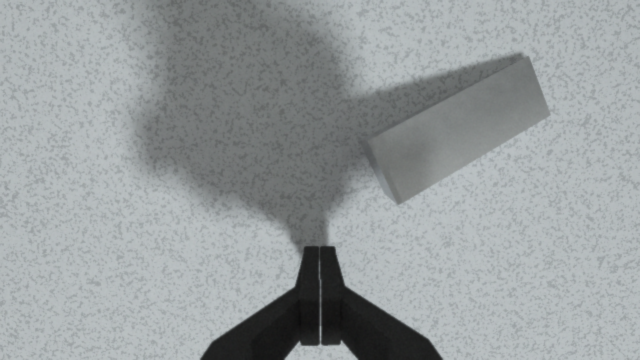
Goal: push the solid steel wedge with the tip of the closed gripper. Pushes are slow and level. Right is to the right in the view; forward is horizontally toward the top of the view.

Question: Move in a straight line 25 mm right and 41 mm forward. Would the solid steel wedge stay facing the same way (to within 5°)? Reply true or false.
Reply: false

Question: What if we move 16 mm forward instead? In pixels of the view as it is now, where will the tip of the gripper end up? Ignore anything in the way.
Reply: (319, 224)

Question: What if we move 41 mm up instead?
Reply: (320, 336)
